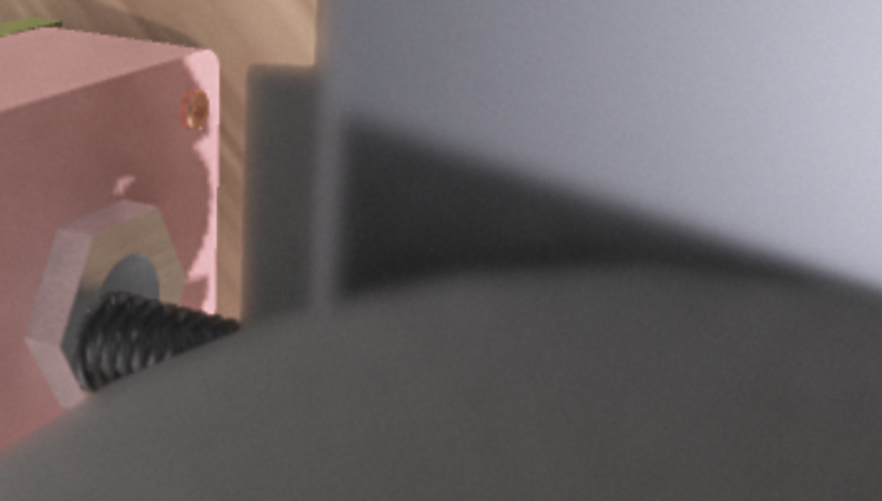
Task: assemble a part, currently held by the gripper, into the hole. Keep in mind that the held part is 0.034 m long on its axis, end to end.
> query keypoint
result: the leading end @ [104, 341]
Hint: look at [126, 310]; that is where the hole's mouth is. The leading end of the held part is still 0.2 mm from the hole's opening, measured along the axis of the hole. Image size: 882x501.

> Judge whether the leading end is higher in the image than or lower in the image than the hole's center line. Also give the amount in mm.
lower, 3.3 mm

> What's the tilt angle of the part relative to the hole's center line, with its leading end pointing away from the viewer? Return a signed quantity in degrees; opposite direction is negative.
0.2

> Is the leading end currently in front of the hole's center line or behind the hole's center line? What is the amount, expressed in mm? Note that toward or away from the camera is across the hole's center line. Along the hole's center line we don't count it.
in front, 2.6 mm

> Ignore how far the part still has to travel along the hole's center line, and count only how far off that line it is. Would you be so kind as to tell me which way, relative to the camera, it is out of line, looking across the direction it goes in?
Toward the camera

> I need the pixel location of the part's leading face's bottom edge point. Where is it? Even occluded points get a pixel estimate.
[89, 393]

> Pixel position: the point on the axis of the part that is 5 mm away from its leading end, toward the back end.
[149, 354]

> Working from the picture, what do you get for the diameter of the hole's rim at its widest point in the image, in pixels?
117 px

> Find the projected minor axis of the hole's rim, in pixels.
62 px

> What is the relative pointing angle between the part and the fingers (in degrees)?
59.3 deg

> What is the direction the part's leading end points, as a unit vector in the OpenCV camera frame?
[-0.86, -0.18, 0.48]

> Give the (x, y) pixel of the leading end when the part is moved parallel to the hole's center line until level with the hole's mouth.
[102, 341]
